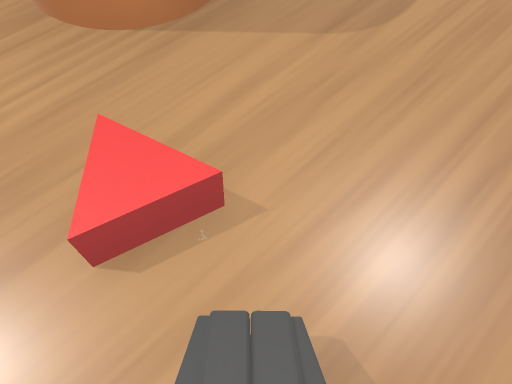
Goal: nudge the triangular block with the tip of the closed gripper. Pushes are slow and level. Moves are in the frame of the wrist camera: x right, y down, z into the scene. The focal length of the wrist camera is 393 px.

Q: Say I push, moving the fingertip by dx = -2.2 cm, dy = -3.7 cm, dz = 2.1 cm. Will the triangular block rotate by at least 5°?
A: Yes

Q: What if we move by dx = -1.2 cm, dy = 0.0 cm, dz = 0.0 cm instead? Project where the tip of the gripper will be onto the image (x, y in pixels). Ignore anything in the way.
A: (186, 352)

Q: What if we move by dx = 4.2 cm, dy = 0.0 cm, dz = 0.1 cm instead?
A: (463, 349)
